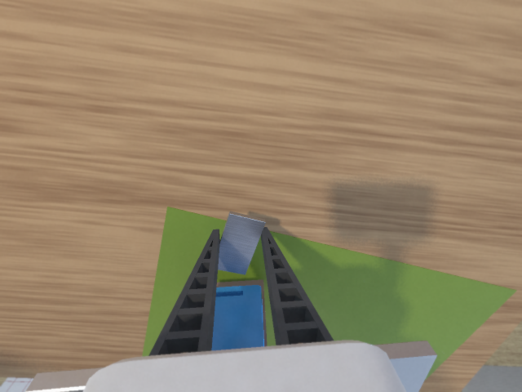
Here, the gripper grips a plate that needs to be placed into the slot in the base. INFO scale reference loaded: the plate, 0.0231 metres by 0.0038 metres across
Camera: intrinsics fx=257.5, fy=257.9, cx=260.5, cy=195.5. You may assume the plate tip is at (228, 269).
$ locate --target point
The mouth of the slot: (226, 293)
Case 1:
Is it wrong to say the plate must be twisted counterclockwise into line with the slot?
Yes
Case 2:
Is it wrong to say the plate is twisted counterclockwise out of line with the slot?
No
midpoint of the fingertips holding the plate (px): (240, 234)
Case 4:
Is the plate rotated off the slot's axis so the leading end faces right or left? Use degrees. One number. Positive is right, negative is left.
-22
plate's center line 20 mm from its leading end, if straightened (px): (225, 246)
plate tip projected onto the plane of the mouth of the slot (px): (231, 290)
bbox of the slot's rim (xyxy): [209, 290, 243, 297]
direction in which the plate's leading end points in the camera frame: [-0.32, 0.87, 0.38]
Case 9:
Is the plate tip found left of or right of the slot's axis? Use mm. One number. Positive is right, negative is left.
4.0
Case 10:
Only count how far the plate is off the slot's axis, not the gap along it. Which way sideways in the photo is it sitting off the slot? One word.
right
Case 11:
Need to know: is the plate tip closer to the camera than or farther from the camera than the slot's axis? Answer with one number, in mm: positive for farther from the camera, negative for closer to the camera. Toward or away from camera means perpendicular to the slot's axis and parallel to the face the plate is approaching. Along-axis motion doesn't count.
2.1
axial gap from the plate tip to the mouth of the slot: 19.3 mm
